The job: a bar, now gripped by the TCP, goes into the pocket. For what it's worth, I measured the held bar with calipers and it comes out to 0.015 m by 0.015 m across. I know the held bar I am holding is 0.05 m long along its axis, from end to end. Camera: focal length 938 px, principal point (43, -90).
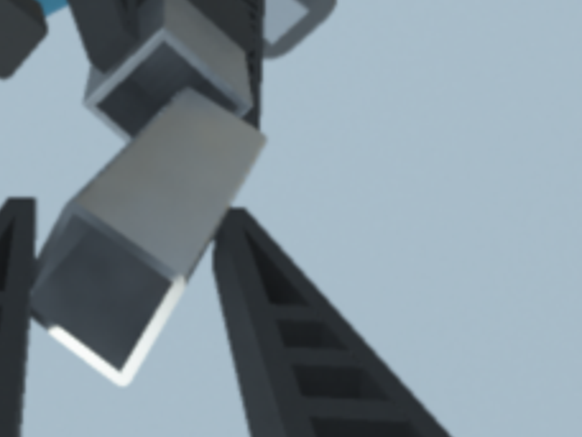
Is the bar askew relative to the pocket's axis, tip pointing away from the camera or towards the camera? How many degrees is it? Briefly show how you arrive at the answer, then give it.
Tip at (204, 150)
30 mm back along its center line: (149, 223)
If it were straight, that would be at (210, 273)
The difference has a component of 40.5 px towards the camera
At about 6.86 px/mm, that's 40.5 / 6.86 = 5.9 mm
Its tail end leans asin(5.9 / 30) = 11° that way, so its tip points away from the camera
Final answer: away, 11°
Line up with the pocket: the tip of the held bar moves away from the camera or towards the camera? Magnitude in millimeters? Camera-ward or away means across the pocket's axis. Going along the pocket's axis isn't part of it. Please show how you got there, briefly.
Tip at (204, 150), pocket at (166, 106)
Gap along the axis ≈ 4.3 mm
Pushed straight in, it lands at (203, 136)
Its miss has a component of 29.4 px away from the camera
Scale that way ≈ 5.63 px/mm
Offset = 29.4 / 5.63 = 5.2 mm
Final answer: towards, 5.2 mm
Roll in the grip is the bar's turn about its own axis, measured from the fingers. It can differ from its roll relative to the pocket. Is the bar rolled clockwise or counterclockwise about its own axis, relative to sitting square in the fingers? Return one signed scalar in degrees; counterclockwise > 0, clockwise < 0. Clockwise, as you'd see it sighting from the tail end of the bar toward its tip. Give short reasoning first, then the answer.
Across its tip, its midline runs from (163, 123) to (247, 177)
Square in the fingers, that would run from (158, 142) to (252, 158)
So it's rolled about 25° clockwise
Final answer: -25
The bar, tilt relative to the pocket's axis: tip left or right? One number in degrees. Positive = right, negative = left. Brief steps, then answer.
Tip at (204, 150)
30 mm back along its center line: (149, 223)
If it were straight, that would be at (210, 273)
The difference has a component of 60.5 px left
At about 8.01 px/mm, that's 60.5 / 8.01 = 7.6 mm
Its tail end leans asin(7.6 / 30) = 15° that way, so its tip points right
Final answer: 15
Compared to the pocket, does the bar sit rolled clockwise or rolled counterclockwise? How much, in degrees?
counterclockwise, 17°
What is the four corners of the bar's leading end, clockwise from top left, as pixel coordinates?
(184, 84), (270, 138), (224, 216), (142, 162)
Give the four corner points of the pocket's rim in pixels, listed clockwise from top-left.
(94, 105), (164, 39), (239, 107), (168, 170)
